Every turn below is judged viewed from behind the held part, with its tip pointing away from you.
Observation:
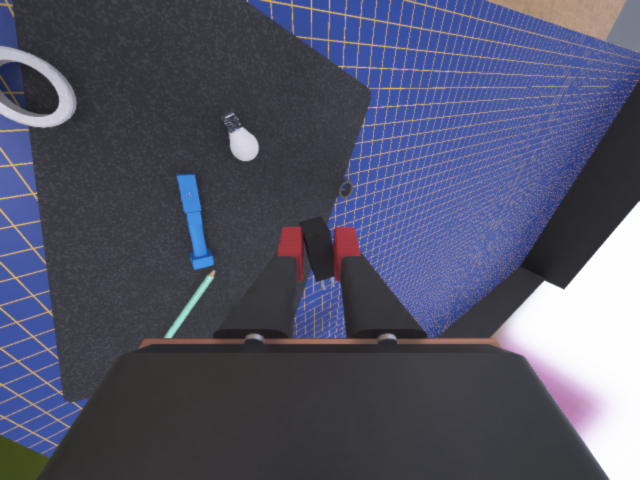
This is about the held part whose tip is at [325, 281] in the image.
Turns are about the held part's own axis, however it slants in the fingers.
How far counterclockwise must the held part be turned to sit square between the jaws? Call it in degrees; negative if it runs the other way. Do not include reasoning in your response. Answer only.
-13
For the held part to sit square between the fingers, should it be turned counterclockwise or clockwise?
clockwise
